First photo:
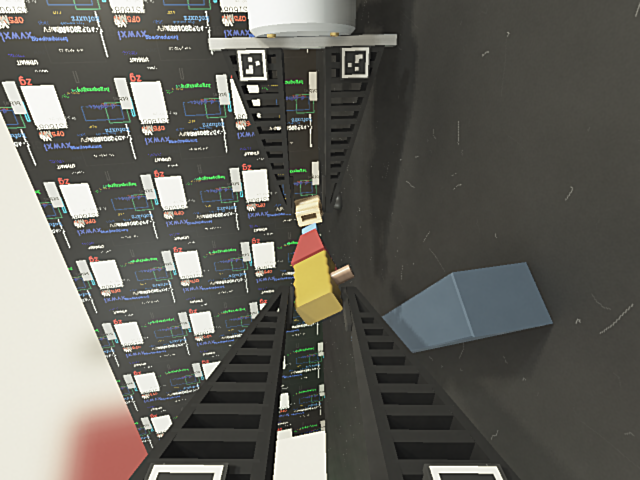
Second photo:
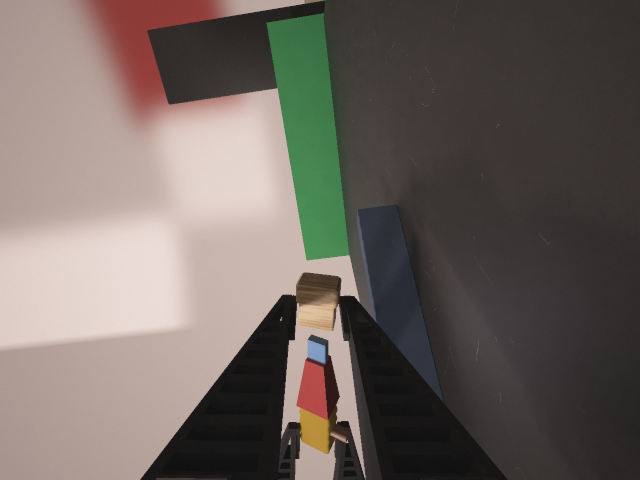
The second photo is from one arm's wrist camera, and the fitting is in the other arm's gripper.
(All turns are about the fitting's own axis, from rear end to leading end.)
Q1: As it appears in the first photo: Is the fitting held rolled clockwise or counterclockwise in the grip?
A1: counterclockwise
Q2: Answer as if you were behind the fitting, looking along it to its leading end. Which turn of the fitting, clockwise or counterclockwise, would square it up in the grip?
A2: clockwise
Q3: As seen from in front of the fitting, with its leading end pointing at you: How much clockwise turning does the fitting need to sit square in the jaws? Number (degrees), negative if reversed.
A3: -30.0
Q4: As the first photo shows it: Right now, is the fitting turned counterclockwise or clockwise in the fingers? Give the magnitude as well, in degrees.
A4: 30.0° counterclockwise
